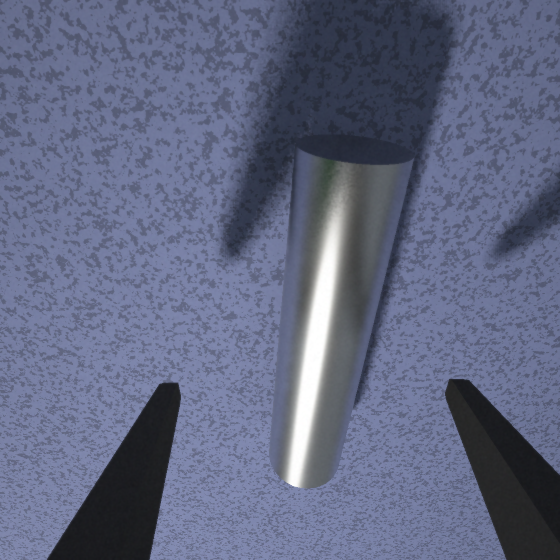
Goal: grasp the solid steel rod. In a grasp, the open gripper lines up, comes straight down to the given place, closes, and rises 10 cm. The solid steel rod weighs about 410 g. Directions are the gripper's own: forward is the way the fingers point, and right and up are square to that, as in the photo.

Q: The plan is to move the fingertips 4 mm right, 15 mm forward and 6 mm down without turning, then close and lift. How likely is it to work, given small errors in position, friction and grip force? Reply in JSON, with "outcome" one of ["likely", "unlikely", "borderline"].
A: {"outcome": "likely"}

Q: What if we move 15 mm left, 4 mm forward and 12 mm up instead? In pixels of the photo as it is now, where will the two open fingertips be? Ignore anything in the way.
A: (115, 344) and (392, 341)
